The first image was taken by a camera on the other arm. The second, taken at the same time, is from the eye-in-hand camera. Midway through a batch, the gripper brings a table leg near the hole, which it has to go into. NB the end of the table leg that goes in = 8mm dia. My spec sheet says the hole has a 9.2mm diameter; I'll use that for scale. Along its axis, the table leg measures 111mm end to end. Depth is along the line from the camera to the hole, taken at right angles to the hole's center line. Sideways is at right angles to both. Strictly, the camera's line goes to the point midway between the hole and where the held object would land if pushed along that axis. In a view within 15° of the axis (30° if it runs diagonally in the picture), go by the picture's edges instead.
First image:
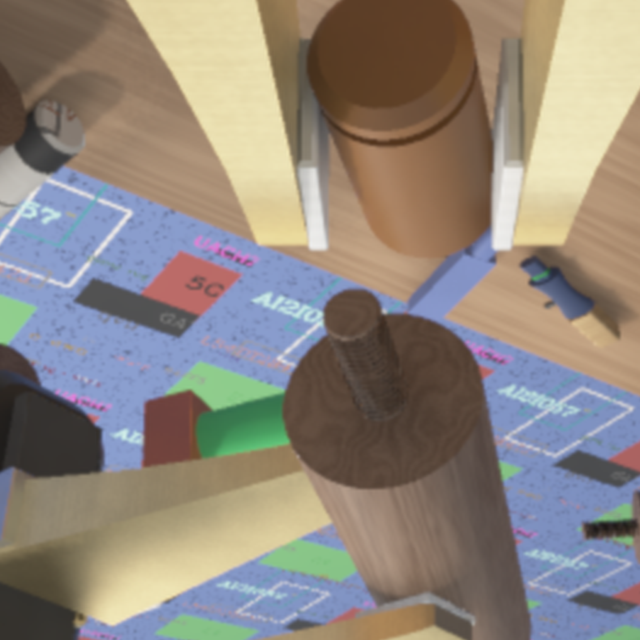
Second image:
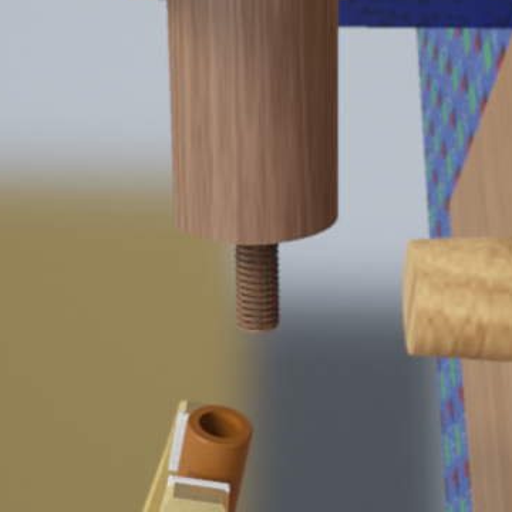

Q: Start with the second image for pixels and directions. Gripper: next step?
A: Swing the table leg's tail end 12 degrees right, pivoting on its leading end. Shift the table leg 3.3 mm left and 14.8 mm to the far side. Then guide it straight in.
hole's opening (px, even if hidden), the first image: [432, 195]
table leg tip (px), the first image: [351, 312]
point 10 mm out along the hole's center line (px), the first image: [445, 239]
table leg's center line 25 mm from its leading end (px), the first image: [386, 412]
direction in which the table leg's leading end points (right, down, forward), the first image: [-0.17, -0.41, -0.90]
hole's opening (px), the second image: [220, 424]
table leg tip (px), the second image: [258, 323]
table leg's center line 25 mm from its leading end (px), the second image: [255, 193]
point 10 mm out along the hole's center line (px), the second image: [228, 382]
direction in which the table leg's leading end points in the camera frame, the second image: [0.01, 0.97, 0.26]
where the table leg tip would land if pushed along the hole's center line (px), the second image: [227, 472]
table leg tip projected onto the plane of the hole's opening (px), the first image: [287, 189]
